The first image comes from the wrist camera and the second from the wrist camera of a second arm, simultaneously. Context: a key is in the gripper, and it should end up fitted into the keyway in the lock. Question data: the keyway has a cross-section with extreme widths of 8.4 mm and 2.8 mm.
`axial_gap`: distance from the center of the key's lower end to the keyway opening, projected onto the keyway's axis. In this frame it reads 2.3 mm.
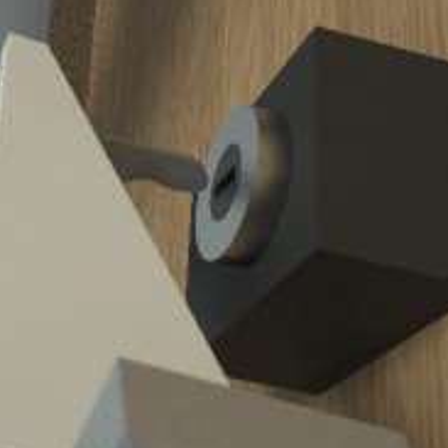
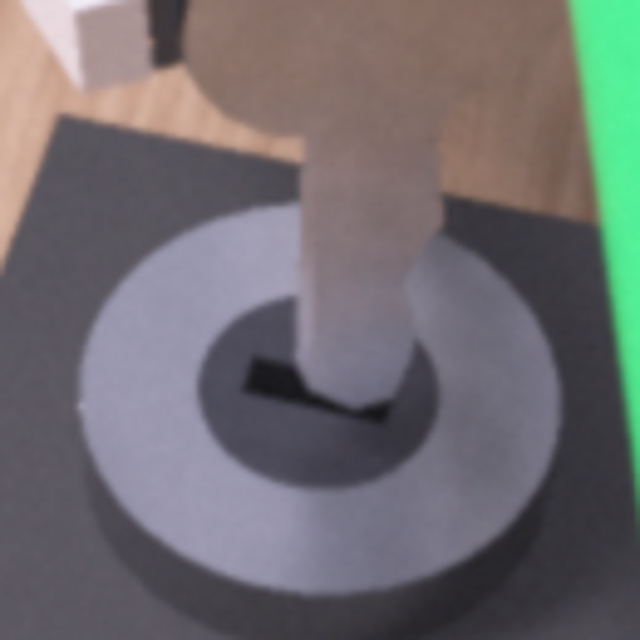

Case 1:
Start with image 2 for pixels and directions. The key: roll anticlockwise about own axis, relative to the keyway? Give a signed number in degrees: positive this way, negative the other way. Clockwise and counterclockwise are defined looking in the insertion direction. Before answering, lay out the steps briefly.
Across its tip, its midline runs from (347, 393) to (386, 382)
Matched to the keyway, that would run from (346, 383) to (387, 392)
So it's rolled about 35° anticlockwise
So: 35

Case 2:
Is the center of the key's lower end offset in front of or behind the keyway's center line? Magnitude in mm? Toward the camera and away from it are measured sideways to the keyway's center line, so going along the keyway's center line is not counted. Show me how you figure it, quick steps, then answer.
Image 2: tip at (366, 388), keyway at (318, 390)
Image 1: tip at (206, 182), keyway at (225, 182)
Let g be the gap along the axis, d the offset away from image 2's camera, and s the offset to the right in image 2
s ≈ 2.7 mm
In image 2 it looks 0.3 mm out along the axis: 0.6 g + 0.8 d - 0.01 s = 0.3
In image 1 it looks 3.1 mm out along the axis: 0.95 g - 0.21 d + 0.23 s = 3.1
Solving: g = 2.3 mm, d = -1.3 mm
So: 1.3 mm in front

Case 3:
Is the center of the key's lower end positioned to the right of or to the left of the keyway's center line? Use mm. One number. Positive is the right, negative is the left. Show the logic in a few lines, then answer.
Tip at (366, 388), keyway at (318, 390)
Gap along the axis ≈ 2.3 mm
Pushed straight in, it lands at (365, 413)
Its miss has a component of 47.9 px to the right
Scale that way ≈ 17.91 px/mm
Offset = 47.9 / 17.91 = 2.7 mm
So: 2.7

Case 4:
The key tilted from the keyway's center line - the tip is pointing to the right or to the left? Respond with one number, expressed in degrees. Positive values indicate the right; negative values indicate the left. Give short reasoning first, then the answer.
Tip at (366, 388)
30 mm back along its center line: (384, 27)
If it were straight, that would be at (387, 28)
The difference has a component of 3.4 px to the left
At about 20.11 px/mm, that's 3.4 / 20.11 = 0.2 mm
Its rear end leans asin(0.2 / 30) = 0° that way
So: 0
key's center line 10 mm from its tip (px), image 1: (150, 169)
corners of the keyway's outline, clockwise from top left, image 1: (235, 163), (234, 178), (215, 200), (216, 186)
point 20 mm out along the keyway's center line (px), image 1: (111, 155)
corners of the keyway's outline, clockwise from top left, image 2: (252, 355), (396, 387), (385, 425), (240, 393)
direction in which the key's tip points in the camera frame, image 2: [0.05, 0.70, 0.71]
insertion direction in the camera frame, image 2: [0.04, 0.70, 0.71]
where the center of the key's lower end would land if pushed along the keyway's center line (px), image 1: (219, 185)

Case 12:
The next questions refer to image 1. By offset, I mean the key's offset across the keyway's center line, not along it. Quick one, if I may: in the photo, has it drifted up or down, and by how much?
Down, 0.8 mm
